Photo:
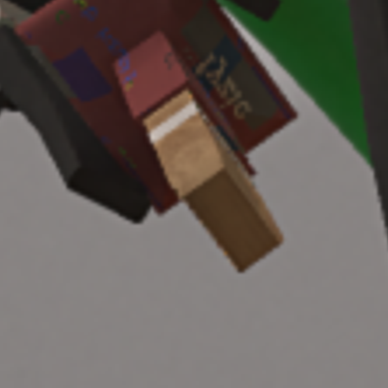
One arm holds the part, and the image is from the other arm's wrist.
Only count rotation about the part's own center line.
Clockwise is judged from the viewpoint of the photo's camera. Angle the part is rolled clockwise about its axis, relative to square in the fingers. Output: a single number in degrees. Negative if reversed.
22.4
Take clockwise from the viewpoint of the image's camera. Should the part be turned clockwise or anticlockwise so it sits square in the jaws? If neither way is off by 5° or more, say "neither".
anticlockwise
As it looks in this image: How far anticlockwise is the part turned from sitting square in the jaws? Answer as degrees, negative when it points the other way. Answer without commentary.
-22.4
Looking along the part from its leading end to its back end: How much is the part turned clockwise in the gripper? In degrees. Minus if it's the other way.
22.4
